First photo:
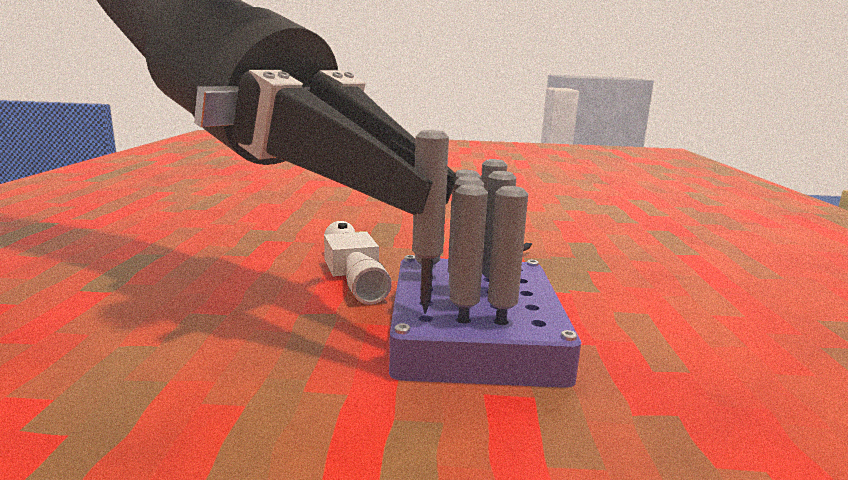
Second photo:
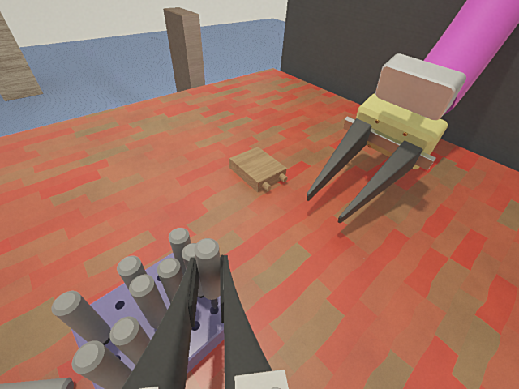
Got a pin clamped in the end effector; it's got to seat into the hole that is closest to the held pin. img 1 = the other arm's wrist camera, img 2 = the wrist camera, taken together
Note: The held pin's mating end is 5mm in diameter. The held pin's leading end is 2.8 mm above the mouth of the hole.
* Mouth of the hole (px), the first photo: [425, 318]
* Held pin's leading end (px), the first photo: [425, 313]
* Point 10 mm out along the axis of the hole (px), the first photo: [426, 298]
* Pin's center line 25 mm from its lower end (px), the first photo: [427, 261]
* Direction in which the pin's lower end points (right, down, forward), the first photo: [-0.03, 0.95, 0.31]
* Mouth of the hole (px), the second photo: [214, 309]
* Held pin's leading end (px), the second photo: [215, 308]
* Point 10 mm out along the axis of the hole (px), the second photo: [213, 304]
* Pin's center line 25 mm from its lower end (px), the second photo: [213, 293]
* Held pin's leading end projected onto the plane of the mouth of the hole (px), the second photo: [215, 309]
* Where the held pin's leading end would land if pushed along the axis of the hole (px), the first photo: [424, 319]
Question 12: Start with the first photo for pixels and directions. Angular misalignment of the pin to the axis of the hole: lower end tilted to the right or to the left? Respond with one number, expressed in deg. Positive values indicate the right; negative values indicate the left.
0
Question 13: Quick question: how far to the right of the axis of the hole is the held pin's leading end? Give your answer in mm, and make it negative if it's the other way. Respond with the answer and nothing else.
0
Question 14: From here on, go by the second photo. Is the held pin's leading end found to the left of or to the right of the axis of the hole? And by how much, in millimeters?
1 mm right
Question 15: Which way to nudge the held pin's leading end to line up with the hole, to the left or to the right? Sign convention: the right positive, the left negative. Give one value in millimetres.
-1
